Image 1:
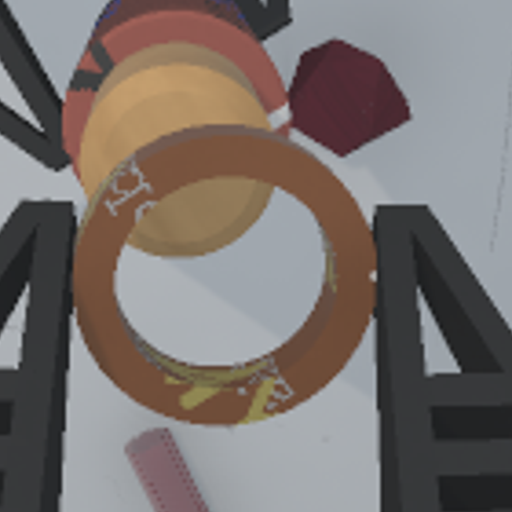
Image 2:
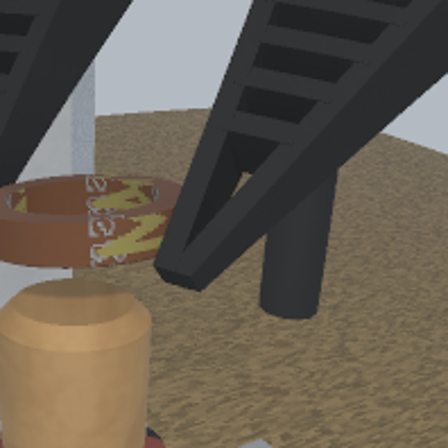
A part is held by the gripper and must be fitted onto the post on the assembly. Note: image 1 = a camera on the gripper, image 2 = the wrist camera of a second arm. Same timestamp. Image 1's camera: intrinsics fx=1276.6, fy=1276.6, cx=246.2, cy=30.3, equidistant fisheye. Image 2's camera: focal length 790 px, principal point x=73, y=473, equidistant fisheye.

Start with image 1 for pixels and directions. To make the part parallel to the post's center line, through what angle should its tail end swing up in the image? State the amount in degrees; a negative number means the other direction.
0.3

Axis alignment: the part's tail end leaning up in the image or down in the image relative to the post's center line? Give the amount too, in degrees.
Down, 0.3 degrees

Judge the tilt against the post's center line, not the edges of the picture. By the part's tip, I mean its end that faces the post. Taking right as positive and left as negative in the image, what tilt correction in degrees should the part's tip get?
4.0°

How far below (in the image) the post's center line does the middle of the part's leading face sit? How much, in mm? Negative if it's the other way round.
7.5

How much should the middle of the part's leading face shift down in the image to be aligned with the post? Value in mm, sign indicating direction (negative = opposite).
-7.5

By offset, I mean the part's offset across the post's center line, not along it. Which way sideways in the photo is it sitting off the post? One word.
right
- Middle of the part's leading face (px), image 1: x=219, y=267
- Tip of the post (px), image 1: x=179, y=168
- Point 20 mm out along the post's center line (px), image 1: x=183, y=229
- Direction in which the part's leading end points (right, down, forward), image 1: [-0.14, -0.12, 0.98]
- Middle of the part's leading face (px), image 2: x=84, y=236
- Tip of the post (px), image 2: x=73, y=300
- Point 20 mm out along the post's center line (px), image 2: x=73, y=120
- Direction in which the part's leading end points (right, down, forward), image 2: [0.06, 0.84, 0.55]
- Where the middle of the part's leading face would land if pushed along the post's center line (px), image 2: x=84, y=274
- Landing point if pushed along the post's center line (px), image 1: x=217, y=251

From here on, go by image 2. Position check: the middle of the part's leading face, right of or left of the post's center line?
Right

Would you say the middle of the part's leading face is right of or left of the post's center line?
Right
